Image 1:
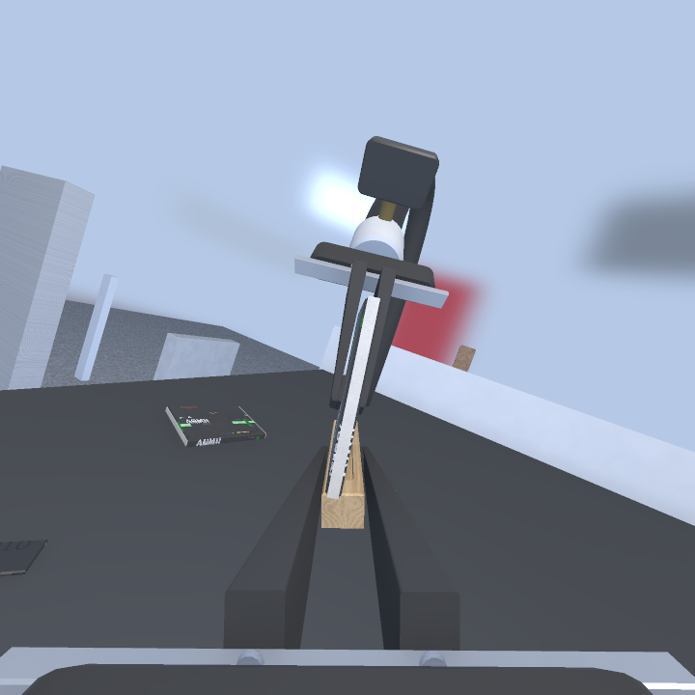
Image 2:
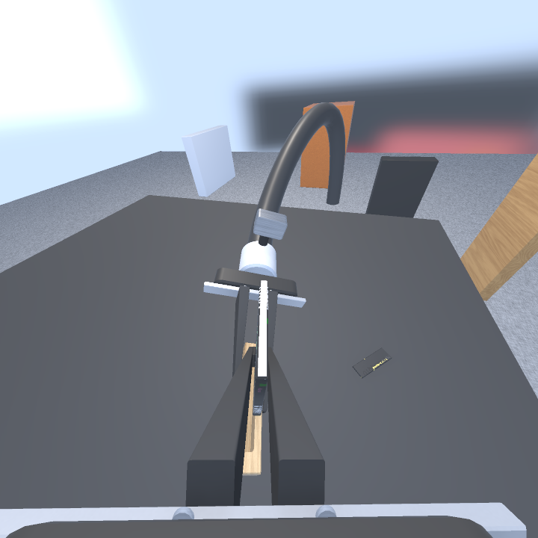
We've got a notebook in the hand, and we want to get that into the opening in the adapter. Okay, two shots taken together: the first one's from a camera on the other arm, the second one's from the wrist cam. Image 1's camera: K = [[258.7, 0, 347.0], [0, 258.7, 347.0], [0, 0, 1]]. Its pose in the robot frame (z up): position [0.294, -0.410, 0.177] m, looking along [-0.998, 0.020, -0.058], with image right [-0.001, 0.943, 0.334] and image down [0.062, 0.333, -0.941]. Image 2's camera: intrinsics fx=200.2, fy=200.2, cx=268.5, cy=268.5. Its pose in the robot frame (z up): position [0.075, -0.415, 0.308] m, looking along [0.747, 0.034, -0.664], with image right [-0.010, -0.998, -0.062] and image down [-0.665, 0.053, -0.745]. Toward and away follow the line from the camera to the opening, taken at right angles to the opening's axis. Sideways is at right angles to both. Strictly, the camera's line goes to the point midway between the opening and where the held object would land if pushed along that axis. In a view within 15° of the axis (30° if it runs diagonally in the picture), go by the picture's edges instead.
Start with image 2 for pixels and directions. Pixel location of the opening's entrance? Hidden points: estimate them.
(251, 394)
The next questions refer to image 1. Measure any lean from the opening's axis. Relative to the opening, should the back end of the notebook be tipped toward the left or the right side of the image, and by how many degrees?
Toward the left side, 10.8 degrees
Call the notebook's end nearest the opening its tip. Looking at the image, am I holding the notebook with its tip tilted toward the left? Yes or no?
Yes
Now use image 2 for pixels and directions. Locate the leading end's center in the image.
(258, 369)
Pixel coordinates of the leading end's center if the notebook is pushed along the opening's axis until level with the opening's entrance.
(257, 370)
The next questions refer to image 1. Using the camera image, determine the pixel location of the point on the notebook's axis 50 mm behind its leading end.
(354, 369)
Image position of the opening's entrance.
(345, 446)
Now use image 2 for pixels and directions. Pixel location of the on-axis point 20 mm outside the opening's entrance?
(256, 387)
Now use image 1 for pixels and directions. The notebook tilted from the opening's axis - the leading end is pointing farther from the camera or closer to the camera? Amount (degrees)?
closer, 0.6°
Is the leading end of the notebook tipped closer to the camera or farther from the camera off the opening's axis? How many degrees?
closer, 0.6°
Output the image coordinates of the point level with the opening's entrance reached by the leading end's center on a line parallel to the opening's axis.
(336, 462)
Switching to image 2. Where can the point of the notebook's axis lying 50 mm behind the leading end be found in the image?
(260, 344)
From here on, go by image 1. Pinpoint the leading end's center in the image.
(336, 456)
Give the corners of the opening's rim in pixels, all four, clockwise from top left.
(340, 424), (351, 424), (353, 480), (336, 480)
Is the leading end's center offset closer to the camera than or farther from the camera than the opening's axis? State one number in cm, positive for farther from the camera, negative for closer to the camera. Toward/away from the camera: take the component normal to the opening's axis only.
-2.1
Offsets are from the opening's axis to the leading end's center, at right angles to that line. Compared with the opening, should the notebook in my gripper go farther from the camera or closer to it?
It should go farther from the camera.
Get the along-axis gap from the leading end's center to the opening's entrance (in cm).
0.3 cm
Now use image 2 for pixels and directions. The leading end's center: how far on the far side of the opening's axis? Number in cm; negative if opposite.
2.1
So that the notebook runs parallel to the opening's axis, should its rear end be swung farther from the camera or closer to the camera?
farther
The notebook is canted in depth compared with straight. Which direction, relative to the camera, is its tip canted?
Away from the camera
